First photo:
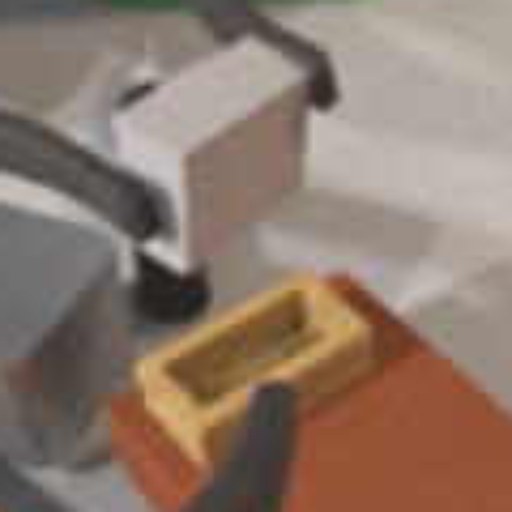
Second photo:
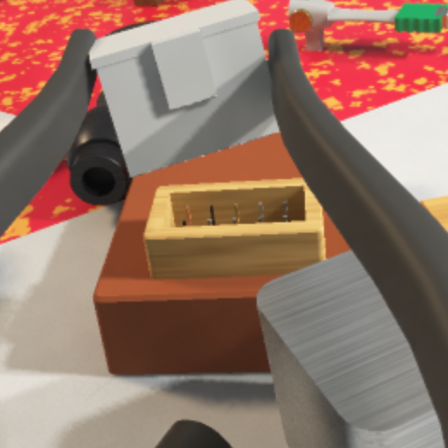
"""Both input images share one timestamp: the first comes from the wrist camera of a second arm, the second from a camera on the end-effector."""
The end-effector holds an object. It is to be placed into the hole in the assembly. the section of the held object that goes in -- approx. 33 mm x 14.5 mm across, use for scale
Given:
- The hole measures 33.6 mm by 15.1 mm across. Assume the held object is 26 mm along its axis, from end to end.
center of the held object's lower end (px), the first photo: (217, 214)
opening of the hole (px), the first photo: (253, 346)
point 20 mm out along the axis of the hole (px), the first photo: (239, 271)
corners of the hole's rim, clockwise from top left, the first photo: (159, 366), (301, 286), (346, 326), (201, 411)
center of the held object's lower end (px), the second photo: (202, 142)
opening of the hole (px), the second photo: (234, 206)
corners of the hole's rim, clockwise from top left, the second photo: (169, 192), (304, 185), (305, 221), (160, 228)
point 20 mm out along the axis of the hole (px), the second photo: (224, 132)
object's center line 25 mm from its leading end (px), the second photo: (172, 33)
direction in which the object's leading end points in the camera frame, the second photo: [0.25, 0.93, 0.27]
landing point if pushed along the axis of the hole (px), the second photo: (215, 235)
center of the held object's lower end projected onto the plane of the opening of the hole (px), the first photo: (235, 305)
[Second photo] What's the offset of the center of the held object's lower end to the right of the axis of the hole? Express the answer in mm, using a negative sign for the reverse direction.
-5.2
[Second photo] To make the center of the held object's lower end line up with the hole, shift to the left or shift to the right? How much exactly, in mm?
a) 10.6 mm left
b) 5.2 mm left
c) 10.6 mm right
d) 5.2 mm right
d
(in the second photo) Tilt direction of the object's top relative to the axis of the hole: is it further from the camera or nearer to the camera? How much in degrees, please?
further, 5°
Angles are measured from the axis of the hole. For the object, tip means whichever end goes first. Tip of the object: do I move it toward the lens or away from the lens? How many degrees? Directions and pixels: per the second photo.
Away from the lens, 5°
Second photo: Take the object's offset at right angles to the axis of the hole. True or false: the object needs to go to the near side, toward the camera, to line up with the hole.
False
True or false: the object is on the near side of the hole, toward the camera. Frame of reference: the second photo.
True
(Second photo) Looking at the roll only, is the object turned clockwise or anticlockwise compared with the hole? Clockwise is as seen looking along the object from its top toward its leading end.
anticlockwise
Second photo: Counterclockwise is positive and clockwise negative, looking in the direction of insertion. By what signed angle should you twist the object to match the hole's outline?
-16°
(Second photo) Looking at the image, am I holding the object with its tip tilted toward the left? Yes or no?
No
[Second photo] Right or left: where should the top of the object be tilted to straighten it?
right
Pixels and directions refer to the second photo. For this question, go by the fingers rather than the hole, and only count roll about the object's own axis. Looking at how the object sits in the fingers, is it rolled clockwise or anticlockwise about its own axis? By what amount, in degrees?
anticlockwise, 10°
